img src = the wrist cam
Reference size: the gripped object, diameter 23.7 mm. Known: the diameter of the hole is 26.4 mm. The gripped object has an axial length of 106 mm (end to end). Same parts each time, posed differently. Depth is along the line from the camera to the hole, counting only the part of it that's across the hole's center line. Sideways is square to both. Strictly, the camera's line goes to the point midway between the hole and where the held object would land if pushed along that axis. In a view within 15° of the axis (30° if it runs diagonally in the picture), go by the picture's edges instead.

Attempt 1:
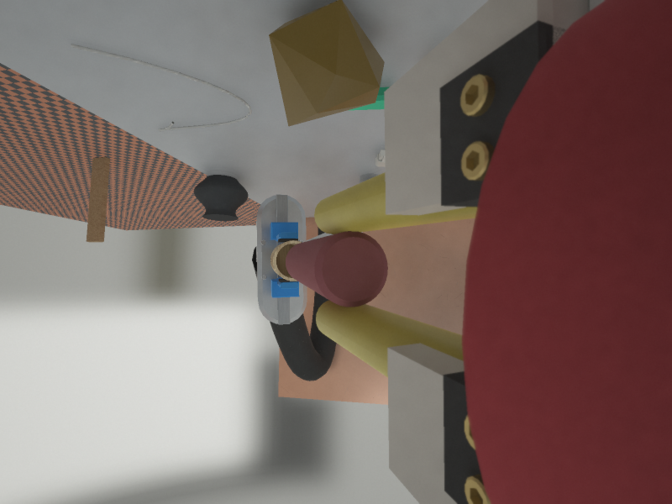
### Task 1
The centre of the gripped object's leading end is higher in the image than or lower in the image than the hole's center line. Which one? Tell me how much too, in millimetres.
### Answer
0.0 mm
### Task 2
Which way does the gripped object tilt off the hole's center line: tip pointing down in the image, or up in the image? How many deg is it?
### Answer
0 degrees
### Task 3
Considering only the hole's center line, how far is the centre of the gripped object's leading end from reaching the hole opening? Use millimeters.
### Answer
Can't tell exactly when looking along the axis: roughly 47 to 75 mm. A side view would help.

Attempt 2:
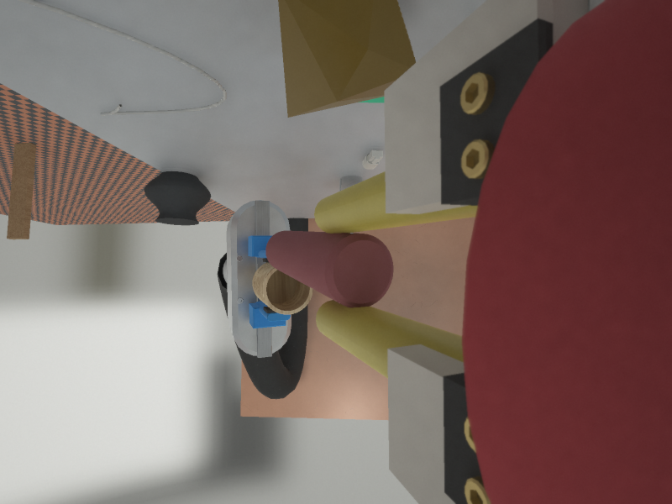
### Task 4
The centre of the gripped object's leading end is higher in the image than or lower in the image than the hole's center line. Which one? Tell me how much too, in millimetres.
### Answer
higher, 22.7 mm
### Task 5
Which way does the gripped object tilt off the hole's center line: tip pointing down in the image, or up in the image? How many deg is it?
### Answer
up, 4 degrees
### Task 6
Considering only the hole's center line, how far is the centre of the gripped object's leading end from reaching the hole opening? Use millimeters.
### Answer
Can't tell exactly when looking along the axis: roughly 0 to 16 mm. A side view would help.

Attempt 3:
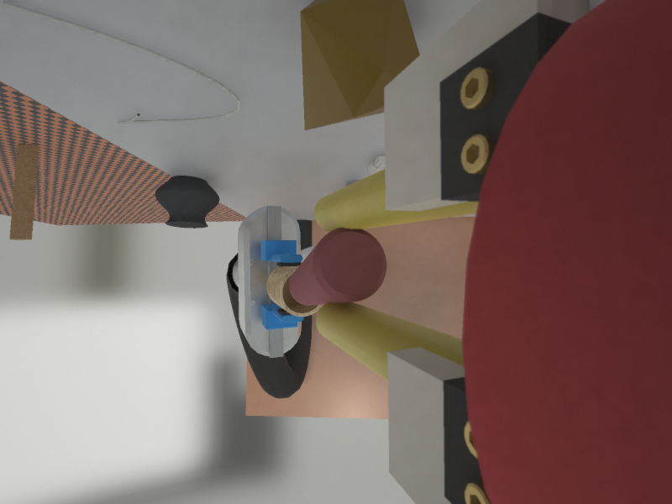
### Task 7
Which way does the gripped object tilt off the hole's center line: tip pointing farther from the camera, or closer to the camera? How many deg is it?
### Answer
farther, 12 degrees
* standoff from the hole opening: 11.2 mm

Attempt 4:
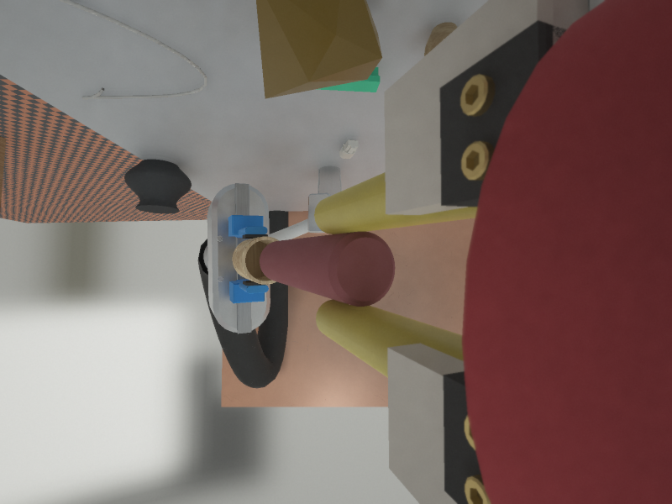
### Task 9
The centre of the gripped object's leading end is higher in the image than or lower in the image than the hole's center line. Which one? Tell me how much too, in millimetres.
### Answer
higher, 0.1 mm
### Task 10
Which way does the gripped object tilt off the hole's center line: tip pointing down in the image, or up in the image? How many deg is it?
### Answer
0 degrees
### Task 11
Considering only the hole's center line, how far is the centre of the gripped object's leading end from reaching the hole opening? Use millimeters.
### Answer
Can't tell exactly when looking along the axis: roughly 14 to 38 mm. A side view would help.

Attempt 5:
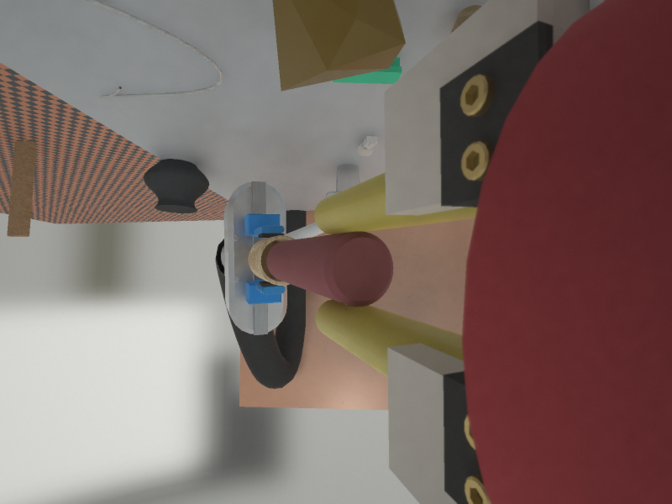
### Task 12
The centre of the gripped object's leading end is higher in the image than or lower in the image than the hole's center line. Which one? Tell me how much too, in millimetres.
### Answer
0.0 mm
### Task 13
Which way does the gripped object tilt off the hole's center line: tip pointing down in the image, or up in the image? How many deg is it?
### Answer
0 degrees
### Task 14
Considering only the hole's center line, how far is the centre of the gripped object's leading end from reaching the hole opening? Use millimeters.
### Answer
Can't tell exactly when looking along the axis: roughly 2 to 24 mm. A side view would help.

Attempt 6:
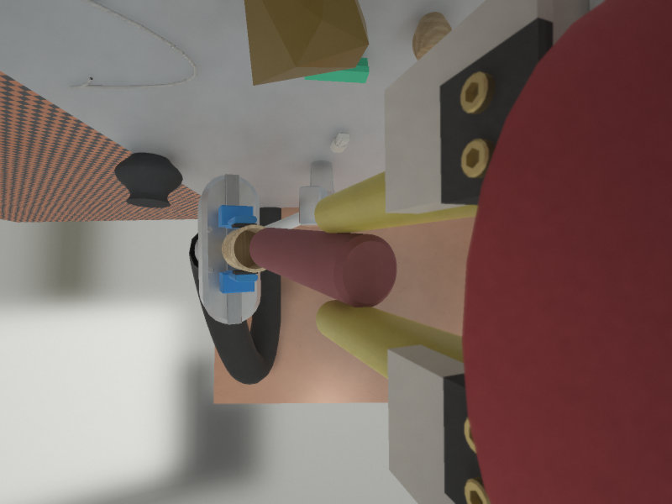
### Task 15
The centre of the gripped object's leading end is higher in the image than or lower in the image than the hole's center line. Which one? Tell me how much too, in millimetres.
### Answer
0.0 mm
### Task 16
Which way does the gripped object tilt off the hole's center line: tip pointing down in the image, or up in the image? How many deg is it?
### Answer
up, 5 degrees
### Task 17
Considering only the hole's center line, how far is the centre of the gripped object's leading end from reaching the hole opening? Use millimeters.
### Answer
Can't tell exactly when looking along the axis: roughly 18 to 42 mm. A side view would help.

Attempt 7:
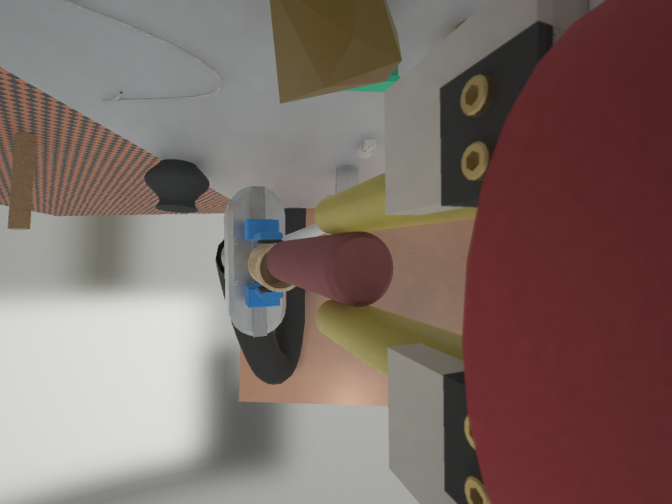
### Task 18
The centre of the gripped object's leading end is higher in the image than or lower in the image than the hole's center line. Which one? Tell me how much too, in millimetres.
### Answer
higher, 5.0 mm
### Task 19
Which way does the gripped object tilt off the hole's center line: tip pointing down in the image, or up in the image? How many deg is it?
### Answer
down, 1 degree
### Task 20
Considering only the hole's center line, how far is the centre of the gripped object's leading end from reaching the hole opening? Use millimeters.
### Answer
Can't tell exactly when looking along the axis: roughly 7 to 30 mm. A side view would help.

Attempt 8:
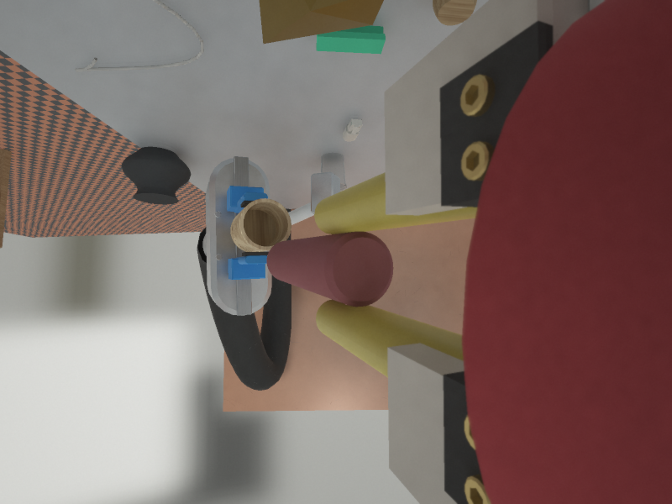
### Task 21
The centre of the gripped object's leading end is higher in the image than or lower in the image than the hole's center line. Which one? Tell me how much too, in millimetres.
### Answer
lower, 21.7 mm
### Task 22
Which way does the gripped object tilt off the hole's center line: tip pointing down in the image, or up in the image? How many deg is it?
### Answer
up, 2 degrees
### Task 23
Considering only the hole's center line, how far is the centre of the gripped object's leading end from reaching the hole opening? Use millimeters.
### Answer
Can't tell exactly when looking along the axis: roughly 0 to 19 mm. A side view would help.
